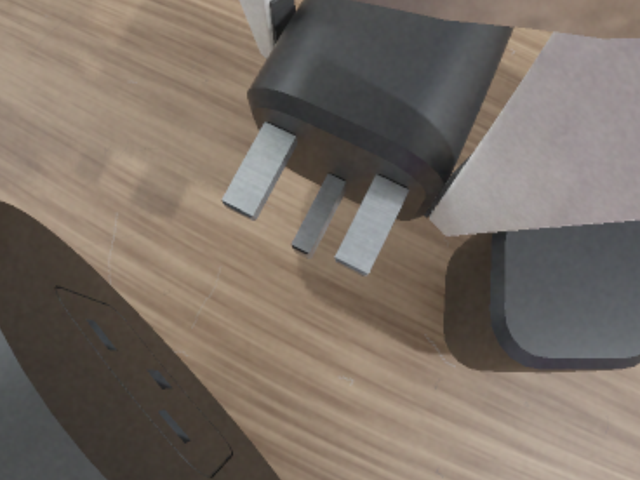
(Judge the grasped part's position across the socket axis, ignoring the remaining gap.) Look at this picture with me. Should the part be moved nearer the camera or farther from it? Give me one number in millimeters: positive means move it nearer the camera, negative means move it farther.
-8.0 mm

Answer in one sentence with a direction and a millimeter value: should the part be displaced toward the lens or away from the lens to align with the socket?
It should be displaced 8.0 mm away from the lens.

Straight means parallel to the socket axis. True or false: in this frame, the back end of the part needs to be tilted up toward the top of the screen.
False

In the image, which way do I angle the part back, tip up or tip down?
Tip up

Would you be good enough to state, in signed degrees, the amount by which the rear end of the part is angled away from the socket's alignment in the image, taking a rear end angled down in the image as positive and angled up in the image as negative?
-21°
